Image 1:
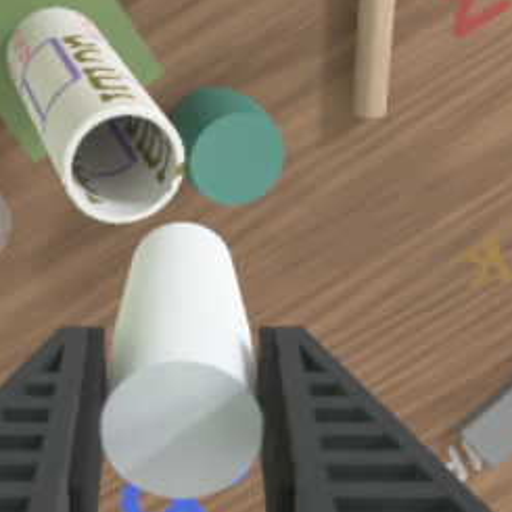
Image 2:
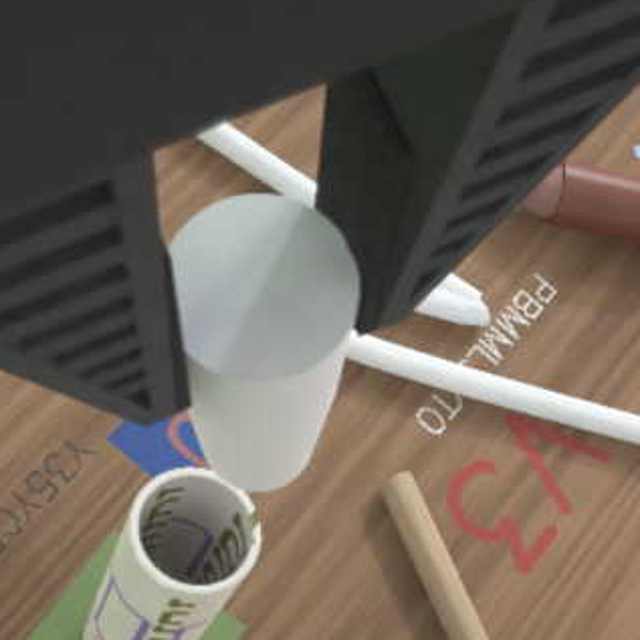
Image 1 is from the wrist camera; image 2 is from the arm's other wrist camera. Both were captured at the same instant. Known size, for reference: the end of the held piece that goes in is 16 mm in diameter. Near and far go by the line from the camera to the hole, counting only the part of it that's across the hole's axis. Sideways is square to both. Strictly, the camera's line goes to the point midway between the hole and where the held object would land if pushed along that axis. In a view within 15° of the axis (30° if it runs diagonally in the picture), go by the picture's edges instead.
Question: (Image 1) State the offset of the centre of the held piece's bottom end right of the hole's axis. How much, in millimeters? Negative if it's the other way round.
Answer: -0.7
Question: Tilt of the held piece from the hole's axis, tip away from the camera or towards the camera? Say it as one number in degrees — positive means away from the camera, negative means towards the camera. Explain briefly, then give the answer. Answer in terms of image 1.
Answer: Tip at (181, 268)
30 mm back along its center line: (181, 382)
If it were straight, that would be at (248, 378)
The difference has a component of 26.9 px towards the camera
At about 7.44 px/mm, that's 26.9 / 7.44 = 3.6 mm
Its tail end leans asin(3.6 / 30) = 7° that way, so its tip points away from the camera
=> 7
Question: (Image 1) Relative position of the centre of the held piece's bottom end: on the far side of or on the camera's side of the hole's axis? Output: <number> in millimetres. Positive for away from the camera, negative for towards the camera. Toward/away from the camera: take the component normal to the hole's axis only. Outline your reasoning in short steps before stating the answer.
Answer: Image 1: tip at (181, 268), hole at (124, 166)
Image 2: tip at (257, 437), hole at (196, 529)
Let g be the gap along the axis, d the offset away from image 1's camera, and s the offset to the right in image 1
s ≈ -0.7 mm
In image 1 it looks 15.4 mm out along the axis: 0.4 g + 0.92 d = 15.4
In image 2 it looks 12.9 mm out along the axis: 0.38 g - 0.17 d + 0.91 s = 12.9
Solving: g = 36.1 mm, d = 1.0 mm
=> 1.0
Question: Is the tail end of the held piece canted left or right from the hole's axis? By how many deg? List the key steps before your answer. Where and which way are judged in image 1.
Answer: Tip at (181, 268)
30 mm back along its center line: (181, 382)
If it were straight, that would be at (248, 378)
The difference has a component of 59.1 px left
At about 8.96 px/mm, that's 59.1 / 8.96 = 6.6 mm
Its tail end leans asin(6.6 / 30) = 13° that way, so its tip points right
=> Left, 13°
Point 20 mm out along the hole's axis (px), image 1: (154, 214)
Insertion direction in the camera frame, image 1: [-0.25, -0.43, 0.87]
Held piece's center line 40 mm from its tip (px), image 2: (259, 287)
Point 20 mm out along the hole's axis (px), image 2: (225, 478)
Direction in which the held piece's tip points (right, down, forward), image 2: [0.00, 0.16, 0.99]
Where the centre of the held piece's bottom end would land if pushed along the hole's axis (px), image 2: (199, 537)
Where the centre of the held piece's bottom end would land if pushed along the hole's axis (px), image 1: (124, 174)
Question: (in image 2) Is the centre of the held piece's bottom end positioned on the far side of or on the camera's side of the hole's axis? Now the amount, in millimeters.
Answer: Camera's side, 0.9 mm
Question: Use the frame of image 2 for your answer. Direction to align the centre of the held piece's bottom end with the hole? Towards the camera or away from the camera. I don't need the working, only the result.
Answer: Away
